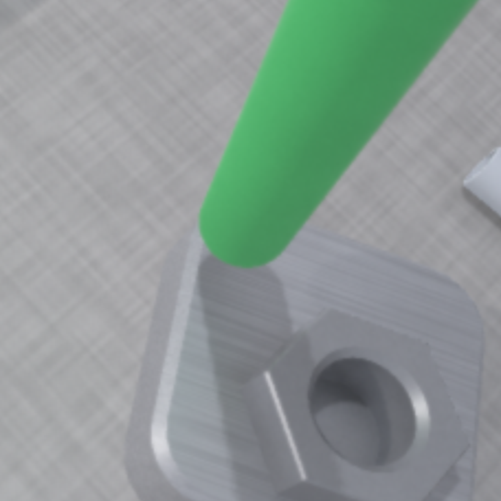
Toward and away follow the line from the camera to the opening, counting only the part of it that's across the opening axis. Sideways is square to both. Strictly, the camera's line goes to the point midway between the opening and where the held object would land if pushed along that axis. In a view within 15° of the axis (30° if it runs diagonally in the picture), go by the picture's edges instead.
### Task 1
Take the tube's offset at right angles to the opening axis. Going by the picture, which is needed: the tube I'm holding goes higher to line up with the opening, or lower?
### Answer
lower

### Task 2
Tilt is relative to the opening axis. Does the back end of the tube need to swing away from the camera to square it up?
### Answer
Yes

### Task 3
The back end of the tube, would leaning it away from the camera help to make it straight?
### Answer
Yes
